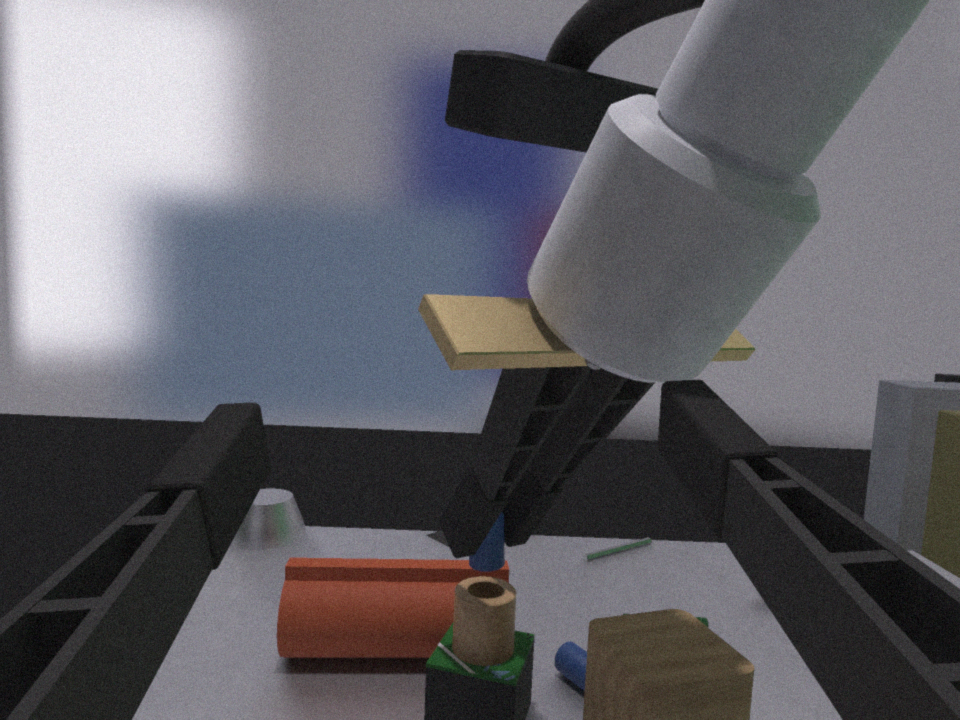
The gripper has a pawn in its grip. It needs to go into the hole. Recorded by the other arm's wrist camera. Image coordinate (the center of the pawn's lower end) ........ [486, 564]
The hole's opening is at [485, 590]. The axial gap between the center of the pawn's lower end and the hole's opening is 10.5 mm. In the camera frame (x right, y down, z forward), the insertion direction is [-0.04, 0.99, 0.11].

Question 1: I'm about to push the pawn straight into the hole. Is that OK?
No. Tilt the pawn's upper end 4 deg right, pivoting on its bottom. Then push it straight in.
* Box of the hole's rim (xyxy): [467, 581, 503, 598]
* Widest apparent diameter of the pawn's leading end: 33 px
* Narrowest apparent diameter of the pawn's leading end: 13 px
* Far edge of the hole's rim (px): [486, 581]
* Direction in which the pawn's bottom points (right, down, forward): [0.02, 1.00, 0.07]
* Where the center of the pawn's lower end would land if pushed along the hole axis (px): [485, 590]
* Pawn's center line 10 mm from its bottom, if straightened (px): [488, 540]
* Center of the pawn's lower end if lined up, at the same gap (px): [486, 564]
